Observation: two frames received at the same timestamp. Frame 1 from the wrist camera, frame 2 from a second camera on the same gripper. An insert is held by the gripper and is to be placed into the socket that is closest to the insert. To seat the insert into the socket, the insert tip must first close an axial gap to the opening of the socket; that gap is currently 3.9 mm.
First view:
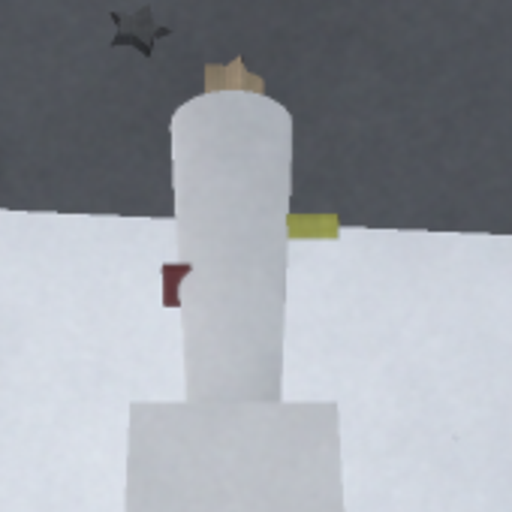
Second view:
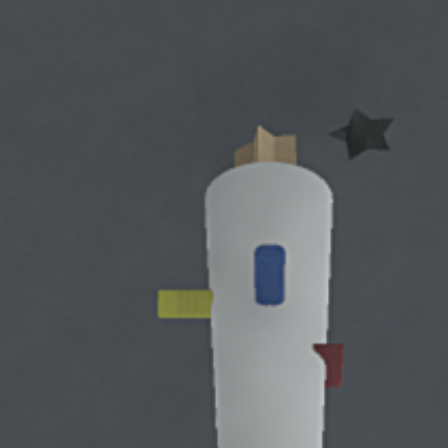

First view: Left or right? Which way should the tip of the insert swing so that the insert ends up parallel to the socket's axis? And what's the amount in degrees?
Right, 2°
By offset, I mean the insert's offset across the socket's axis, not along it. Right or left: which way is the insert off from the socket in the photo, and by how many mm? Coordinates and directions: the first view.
Right, 8 mm
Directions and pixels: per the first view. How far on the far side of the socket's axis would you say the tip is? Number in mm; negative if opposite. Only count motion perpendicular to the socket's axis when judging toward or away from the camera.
1
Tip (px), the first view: (231, 78)
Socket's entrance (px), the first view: (138, 30)
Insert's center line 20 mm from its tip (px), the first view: (232, 244)
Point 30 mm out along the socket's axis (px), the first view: (109, 277)
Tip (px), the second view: (268, 149)
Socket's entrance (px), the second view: (363, 134)
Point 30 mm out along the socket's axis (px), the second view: (393, 402)
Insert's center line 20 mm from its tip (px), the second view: (269, 322)
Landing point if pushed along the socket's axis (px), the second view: (266, 118)
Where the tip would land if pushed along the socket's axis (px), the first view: (232, 50)
